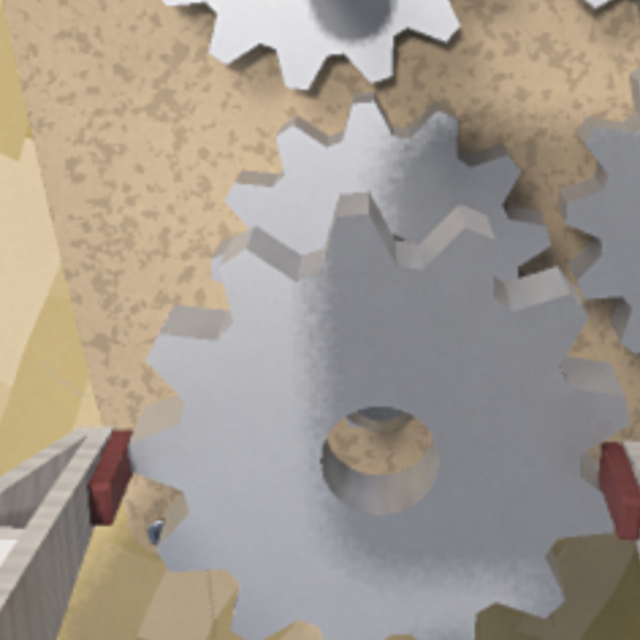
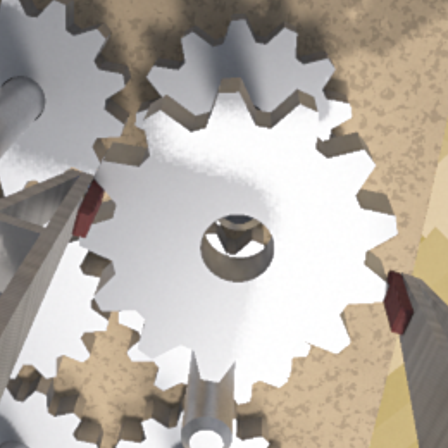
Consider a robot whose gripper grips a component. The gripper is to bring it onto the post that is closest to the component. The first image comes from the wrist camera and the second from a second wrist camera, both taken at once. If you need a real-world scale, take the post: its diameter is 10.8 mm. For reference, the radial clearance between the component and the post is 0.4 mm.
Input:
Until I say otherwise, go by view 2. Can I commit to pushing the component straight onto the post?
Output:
Yes. It's lined up and straight, so push it straight on.

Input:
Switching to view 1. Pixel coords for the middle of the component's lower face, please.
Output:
[379, 424]

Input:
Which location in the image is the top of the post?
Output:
[380, 393]

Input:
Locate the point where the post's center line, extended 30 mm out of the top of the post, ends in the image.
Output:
[380, 512]

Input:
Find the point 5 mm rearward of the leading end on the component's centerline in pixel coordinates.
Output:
[379, 443]

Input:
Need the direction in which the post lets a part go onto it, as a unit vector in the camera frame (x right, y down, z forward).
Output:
[-0.01, -0.41, 0.91]

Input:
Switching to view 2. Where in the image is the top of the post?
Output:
[239, 206]

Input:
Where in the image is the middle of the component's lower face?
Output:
[239, 224]

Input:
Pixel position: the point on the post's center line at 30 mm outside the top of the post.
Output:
[235, 283]

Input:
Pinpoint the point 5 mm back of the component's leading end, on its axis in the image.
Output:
[238, 236]

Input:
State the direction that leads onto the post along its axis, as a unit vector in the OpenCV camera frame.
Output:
[-0.01, -0.41, 0.91]

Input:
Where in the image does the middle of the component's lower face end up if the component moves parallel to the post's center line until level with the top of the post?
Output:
[239, 205]

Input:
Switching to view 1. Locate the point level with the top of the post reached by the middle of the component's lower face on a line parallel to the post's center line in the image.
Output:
[380, 394]

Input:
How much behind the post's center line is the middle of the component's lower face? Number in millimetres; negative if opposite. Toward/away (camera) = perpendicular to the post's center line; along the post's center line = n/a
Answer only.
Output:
0.2

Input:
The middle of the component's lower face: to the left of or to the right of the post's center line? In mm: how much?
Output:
left, 0.1 mm
